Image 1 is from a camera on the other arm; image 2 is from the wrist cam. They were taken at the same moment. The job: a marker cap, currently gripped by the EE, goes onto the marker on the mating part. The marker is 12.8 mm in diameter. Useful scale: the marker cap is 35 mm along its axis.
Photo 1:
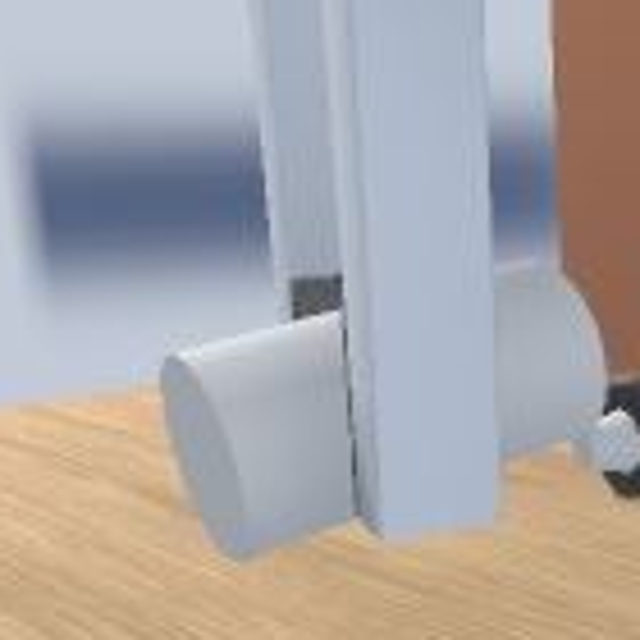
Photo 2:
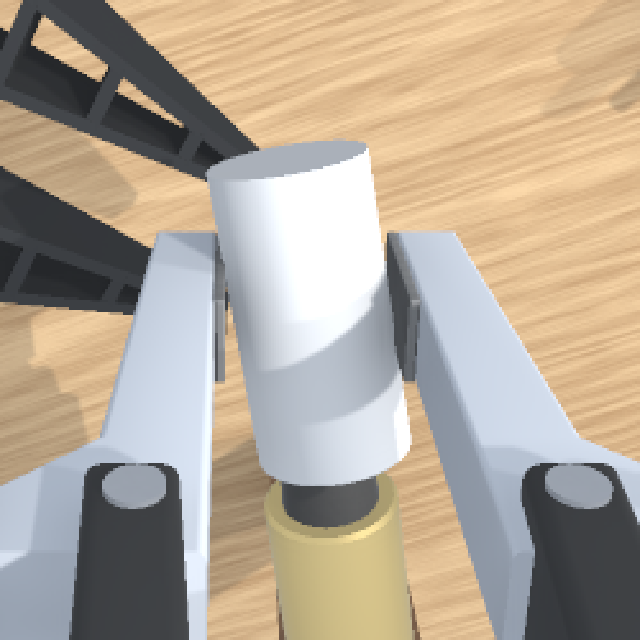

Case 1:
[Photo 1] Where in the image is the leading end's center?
(553, 348)
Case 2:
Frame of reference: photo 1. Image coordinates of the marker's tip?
(582, 448)
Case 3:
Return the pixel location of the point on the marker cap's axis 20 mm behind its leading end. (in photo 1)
(368, 407)
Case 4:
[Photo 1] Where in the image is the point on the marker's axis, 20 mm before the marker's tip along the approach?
(396, 482)
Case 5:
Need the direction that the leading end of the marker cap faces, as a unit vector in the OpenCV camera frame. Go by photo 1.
[0.79, -0.29, 0.54]
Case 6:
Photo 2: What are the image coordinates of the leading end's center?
(334, 449)
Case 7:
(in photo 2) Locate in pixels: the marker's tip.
(319, 418)
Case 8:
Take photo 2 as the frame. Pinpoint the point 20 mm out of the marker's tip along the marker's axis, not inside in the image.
(301, 276)
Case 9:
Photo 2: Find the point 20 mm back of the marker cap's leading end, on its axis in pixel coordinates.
(307, 288)
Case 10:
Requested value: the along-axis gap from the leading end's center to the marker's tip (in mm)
2
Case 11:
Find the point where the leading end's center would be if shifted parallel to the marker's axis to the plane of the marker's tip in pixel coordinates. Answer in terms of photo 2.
(336, 464)
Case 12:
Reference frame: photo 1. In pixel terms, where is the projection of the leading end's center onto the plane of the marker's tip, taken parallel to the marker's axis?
(572, 345)
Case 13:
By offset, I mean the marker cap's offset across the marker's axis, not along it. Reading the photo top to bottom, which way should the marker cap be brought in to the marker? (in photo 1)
Toward the bottom
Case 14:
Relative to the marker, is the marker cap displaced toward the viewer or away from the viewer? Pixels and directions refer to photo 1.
Toward the viewer
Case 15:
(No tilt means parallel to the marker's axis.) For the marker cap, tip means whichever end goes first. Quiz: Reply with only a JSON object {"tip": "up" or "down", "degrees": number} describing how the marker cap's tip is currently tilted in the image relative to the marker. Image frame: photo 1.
{"tip": "up", "degrees": 9}
